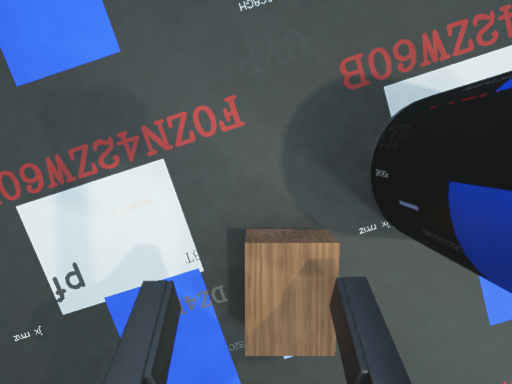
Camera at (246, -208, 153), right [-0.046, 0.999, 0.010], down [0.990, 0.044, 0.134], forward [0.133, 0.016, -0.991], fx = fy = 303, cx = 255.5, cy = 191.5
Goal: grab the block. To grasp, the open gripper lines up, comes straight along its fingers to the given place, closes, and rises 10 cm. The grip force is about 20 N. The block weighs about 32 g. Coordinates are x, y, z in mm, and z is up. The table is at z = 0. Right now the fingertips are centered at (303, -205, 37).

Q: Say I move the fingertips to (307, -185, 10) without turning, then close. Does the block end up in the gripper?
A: Yes

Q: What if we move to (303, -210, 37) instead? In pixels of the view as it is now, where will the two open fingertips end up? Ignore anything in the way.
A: (165, 294) and (319, 291)

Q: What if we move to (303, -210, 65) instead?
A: (139, 335) and (338, 331)
